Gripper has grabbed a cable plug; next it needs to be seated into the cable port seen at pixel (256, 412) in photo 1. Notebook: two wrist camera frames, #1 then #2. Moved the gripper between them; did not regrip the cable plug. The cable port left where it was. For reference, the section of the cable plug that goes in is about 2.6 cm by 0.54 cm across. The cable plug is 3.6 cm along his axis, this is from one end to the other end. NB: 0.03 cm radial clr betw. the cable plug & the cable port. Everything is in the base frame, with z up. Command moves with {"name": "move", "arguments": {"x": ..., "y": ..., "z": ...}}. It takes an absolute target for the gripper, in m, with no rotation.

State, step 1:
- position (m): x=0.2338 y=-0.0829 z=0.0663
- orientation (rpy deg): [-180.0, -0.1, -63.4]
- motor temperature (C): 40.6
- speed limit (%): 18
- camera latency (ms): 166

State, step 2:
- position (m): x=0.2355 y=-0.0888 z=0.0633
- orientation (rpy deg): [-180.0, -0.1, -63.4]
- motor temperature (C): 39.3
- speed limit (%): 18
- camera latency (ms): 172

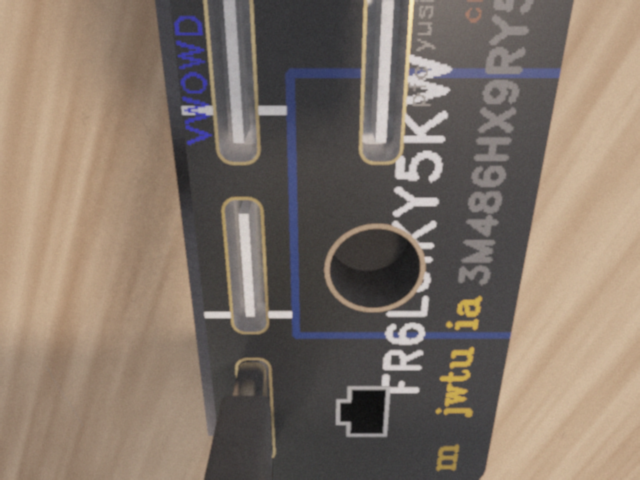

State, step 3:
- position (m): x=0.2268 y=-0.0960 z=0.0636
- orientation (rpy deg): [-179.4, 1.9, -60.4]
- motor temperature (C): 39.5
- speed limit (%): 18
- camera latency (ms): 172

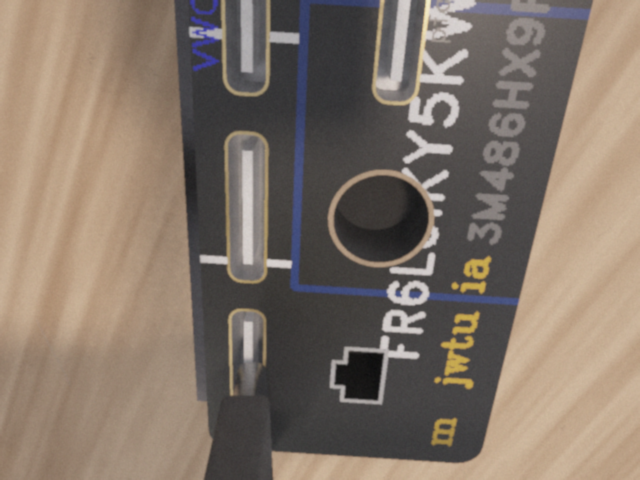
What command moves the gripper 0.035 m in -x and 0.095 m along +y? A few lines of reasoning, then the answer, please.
Now at x=0.2268 y=-0.0960 z=0.0636
Move by x=-0.0350 y=0.0950 z=0.0000
x: 0.2268 - 0.0350 = 0.1918
y: -0.0960 + 0.0950 = -0.0010
z: 0.0636 + 0.0000 = 0.0636
So: {"name": "move", "arguments": {"x": 0.1918, "y": -0.0010, "z": 0.0636}}

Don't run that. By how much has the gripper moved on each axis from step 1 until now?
x=-0.0070 y=-0.0131 z=-0.0027
